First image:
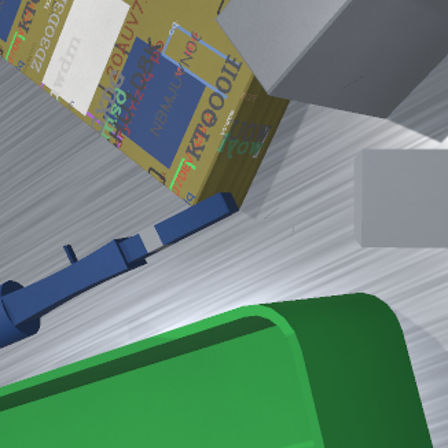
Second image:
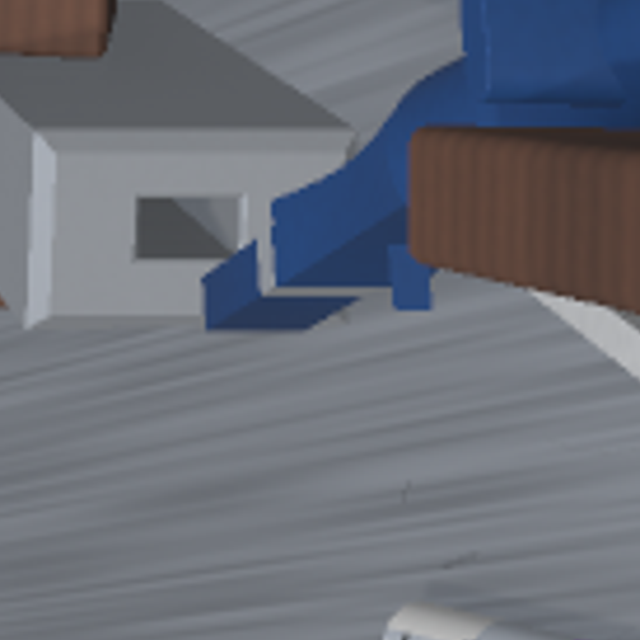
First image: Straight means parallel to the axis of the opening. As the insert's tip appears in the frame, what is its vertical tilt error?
Tip tilted up
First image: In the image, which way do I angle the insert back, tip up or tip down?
Tip down
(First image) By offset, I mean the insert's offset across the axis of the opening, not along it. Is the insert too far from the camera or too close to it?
Too close to the camera, by 1.8 mm.
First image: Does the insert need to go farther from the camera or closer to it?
Farther from the camera, by 1.8 mm.
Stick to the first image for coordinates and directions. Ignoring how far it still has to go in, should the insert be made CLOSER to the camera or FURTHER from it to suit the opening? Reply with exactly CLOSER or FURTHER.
FURTHER
